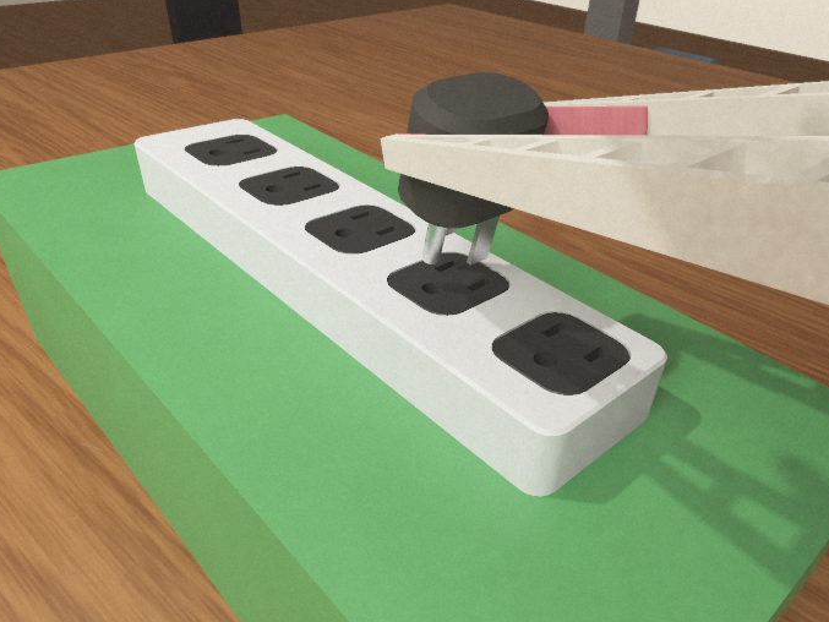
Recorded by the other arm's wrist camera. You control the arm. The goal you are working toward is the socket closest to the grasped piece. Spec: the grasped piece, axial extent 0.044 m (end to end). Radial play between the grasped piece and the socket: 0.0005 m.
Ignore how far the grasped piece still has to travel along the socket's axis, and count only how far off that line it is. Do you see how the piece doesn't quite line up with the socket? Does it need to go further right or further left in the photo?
It needs to go further right.
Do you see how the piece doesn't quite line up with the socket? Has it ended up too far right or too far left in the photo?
It's ended up too far left.
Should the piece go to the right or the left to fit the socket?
It should go to the right.
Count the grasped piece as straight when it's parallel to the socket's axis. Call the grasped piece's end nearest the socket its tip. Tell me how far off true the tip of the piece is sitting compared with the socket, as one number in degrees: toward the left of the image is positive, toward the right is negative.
8°
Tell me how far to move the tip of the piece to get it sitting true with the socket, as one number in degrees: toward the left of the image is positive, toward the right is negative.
-8°
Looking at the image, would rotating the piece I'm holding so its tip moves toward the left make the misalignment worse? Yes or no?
Yes
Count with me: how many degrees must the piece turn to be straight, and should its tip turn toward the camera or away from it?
8 degrees, toward the camera.
